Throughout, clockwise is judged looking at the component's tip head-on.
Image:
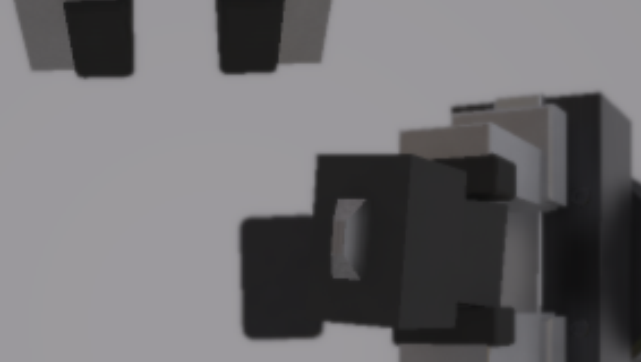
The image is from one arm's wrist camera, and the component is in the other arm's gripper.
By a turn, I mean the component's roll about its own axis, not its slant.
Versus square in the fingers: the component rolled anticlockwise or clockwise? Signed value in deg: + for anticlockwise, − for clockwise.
-4
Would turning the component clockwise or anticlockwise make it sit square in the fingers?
Anticlockwise
